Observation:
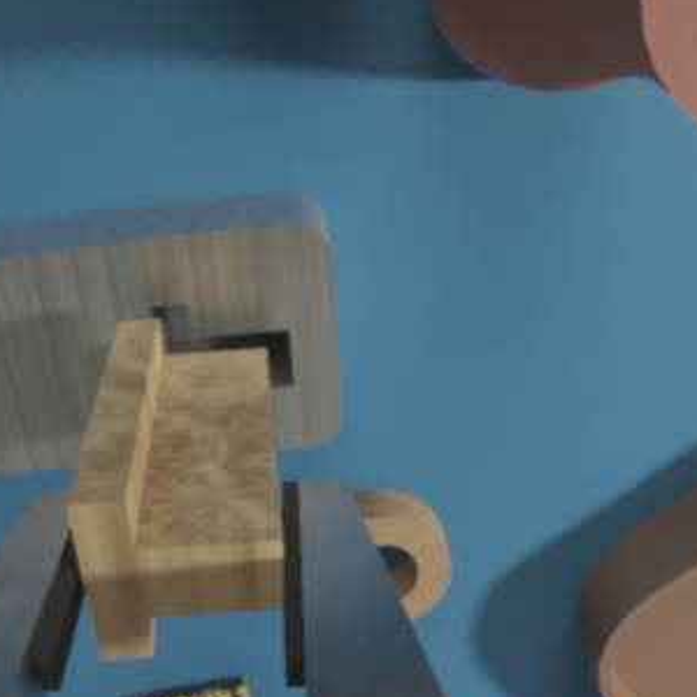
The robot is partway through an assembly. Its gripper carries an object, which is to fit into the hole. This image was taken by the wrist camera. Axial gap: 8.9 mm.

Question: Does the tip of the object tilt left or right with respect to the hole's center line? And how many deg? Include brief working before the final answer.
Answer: Tip at (197, 381)
30 mm back along its center line: (189, 487)
If it were straight, that would be at (178, 485)
The difference has a component of 11.0 px right
At about 8.11 px/mm, that's 11.0 / 8.11 = 1.4 mm
Its back end leans asin(1.4 / 30) = 3° that way, so its tip points left
Answer: 3° left

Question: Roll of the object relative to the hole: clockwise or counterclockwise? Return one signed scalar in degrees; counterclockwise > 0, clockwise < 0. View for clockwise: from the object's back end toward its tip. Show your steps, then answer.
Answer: Across its tip, its midline runs from (127, 386) to (267, 376)
Matched to the hole, that would run from (128, 389) to (267, 373)
So it's rolled about 3° clockwise
Answer: -3

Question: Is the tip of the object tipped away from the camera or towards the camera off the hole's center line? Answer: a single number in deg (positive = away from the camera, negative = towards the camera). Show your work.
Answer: Tip at (197, 381)
30 mm back along its center line: (189, 487)
If it were straight, that would be at (178, 485)
The difference has a component of 0.5 px away from the camera
At about 6.84 px/mm, that's 0.5 / 6.84 = 0.1 mm
Its back end leans asin(0.1 / 30) = 0° that way
Answer: 0

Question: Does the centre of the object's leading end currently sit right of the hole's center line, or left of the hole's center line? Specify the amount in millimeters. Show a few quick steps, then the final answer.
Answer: Tip at (197, 381), hole at (224, 364)
Gap along the axis ≈ 8.9 mm
Pushed straight in, it lands at (201, 357)
Its miss has a component of 23.1 px left
Scale that way ≈ 6.2 px/mm
Offset = 23.1 / 6.2 = 3.7 mm
Answer: 3.7 mm left

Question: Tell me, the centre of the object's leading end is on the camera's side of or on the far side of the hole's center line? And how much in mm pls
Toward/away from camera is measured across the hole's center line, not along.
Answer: 0.5 mm to the camera's side
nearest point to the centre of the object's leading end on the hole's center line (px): (221, 387)
